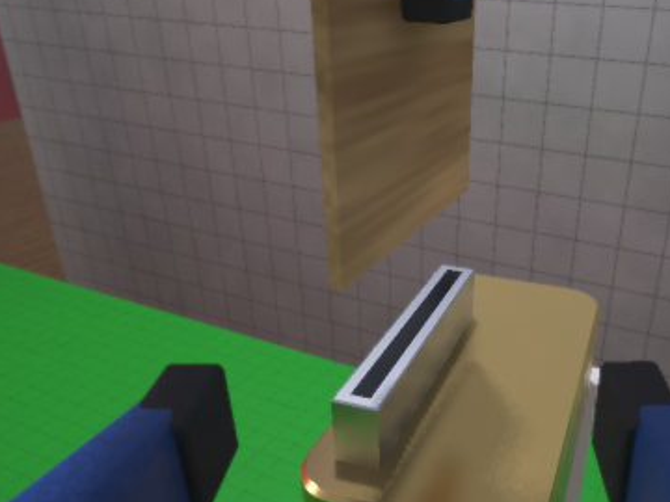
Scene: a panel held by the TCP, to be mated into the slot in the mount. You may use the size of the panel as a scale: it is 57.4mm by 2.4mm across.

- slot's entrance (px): [415, 322]
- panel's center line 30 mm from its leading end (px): [411, 69]
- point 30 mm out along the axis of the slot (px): [416, 192]
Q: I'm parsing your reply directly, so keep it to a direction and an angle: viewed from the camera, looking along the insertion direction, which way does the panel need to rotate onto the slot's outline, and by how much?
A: counterclockwise 4°
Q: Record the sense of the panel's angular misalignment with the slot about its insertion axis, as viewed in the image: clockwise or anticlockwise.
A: clockwise
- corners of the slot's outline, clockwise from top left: [447, 269], [462, 271], [370, 398], [349, 394]
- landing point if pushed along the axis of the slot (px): [411, 341]
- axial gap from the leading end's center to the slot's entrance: 24.9 mm
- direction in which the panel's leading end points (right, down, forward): [-0.04, 0.89, 0.45]
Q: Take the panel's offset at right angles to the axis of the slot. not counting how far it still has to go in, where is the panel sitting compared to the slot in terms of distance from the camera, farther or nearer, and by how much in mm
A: nearer, 8.1 mm
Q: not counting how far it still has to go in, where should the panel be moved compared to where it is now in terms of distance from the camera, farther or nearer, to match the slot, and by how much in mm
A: farther, 8.1 mm
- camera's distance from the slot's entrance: 14.7 cm
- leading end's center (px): [411, 230]
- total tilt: 0 deg
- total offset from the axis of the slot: 8.1 mm
